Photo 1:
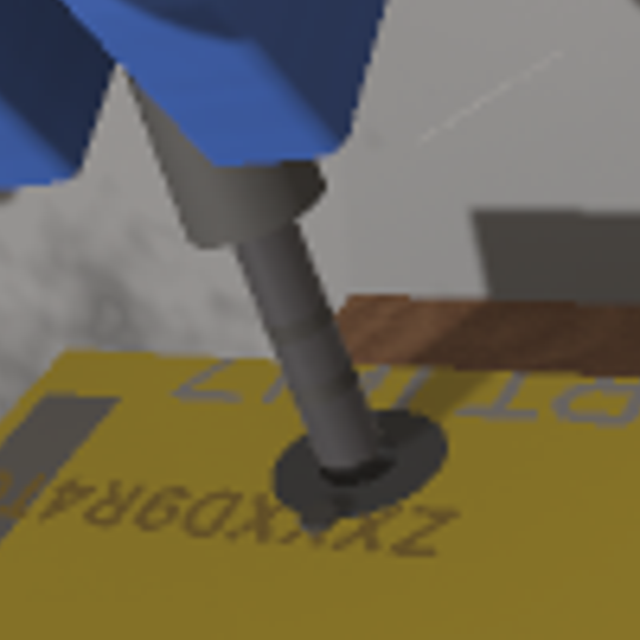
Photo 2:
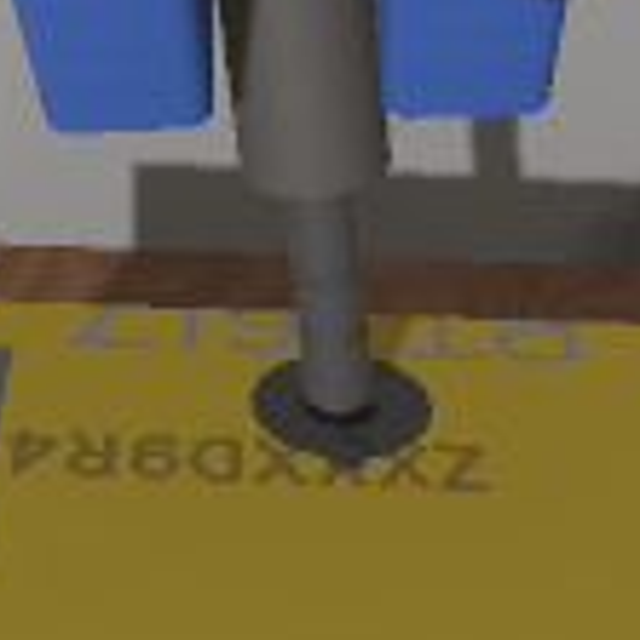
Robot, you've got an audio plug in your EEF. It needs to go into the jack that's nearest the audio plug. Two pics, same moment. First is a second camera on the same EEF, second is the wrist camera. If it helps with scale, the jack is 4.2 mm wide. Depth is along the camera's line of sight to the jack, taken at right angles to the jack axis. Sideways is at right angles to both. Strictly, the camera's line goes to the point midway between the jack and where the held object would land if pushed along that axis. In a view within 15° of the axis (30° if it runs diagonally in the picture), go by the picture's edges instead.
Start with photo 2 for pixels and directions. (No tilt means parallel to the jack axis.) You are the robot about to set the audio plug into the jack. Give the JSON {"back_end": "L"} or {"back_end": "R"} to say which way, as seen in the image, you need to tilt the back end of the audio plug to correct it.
{"back_end": "R"}

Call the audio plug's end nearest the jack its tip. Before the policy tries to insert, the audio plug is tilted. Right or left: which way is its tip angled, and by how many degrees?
Right, 8.9 degrees

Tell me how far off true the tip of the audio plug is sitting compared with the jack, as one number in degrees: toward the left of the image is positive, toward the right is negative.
-8.9°
